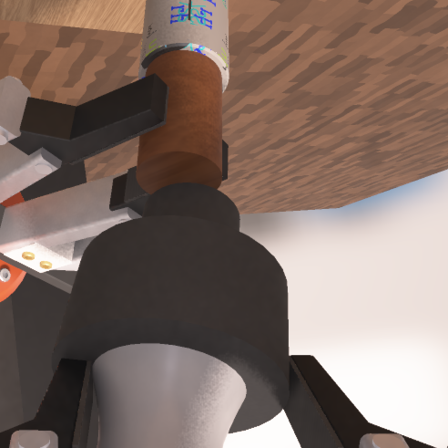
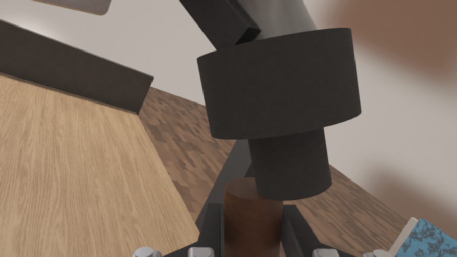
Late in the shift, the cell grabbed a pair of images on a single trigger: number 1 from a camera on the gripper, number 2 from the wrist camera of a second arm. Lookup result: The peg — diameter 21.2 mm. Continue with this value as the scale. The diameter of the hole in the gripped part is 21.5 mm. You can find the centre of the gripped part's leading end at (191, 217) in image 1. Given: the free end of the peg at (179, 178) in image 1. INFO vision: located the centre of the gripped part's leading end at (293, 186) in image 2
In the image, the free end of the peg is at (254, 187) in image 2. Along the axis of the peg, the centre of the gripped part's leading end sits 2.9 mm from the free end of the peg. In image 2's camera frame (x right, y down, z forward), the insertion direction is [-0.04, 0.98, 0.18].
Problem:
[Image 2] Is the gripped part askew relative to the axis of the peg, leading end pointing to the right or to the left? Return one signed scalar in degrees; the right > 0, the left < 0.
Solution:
13
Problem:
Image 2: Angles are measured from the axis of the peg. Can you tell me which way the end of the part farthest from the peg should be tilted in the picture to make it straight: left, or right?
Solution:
Right
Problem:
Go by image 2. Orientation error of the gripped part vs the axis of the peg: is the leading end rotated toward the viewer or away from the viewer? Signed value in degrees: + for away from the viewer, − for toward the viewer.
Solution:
-1
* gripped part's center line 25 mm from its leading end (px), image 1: (180, 294)
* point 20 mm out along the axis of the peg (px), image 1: (175, 250)
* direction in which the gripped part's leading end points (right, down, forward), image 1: [0.14, -0.72, 0.68]
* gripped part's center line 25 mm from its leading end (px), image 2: (282, 114)
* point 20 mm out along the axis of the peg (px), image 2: (257, 133)
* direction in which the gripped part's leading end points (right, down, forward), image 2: [0.18, 0.98, 0.13]
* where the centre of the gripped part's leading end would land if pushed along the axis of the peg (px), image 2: (292, 194)
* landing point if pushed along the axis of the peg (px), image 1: (191, 207)
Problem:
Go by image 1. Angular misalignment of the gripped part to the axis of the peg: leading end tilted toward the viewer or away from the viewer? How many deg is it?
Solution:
12° away
